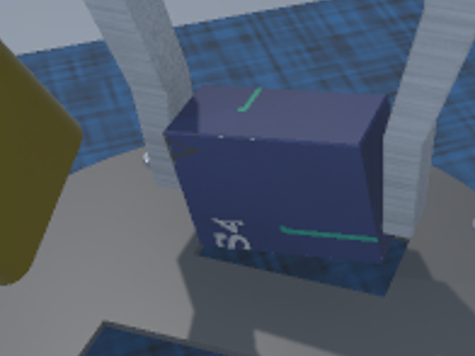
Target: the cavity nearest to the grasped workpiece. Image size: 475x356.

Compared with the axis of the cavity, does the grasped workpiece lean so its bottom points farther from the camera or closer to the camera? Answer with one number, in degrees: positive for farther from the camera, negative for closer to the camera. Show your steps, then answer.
If it were straight, the grasped workpiece would be seen about 48° from end-on
It's seen about 52° from end-on
Its rear end leans 52 - 48 = 4° farther from the camera, so its bottom points closer to the camera
So: -4
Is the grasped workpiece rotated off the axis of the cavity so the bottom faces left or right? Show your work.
Bottom at (304, 228)
30 mm back along its center line: (281, 137)
If it were straight, that would be at (298, 139)
The difference has a component of 16.4 px left
At about 4.02 px/mm, that's 16.4 / 4.02 = 4.1 mm
Its rear end leans asin(4.1 / 30) = 8° that way, so its bottom points right
So: Right
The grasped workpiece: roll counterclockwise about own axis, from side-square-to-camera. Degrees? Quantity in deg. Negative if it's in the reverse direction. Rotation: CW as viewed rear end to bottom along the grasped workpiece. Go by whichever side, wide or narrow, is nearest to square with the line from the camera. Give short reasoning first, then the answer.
Across its bottom, its midline runs from (220, 220) to (393, 237)
Square to the camera, that would run from (211, 251) to (395, 206)
So it's rolled about 30° clockwise
So: -30
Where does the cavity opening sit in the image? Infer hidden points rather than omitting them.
(303, 245)
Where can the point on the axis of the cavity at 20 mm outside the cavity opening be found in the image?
(299, 189)
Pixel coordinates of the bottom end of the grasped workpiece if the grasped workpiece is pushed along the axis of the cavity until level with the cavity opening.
(305, 242)
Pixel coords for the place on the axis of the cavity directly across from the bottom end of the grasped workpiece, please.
(302, 232)
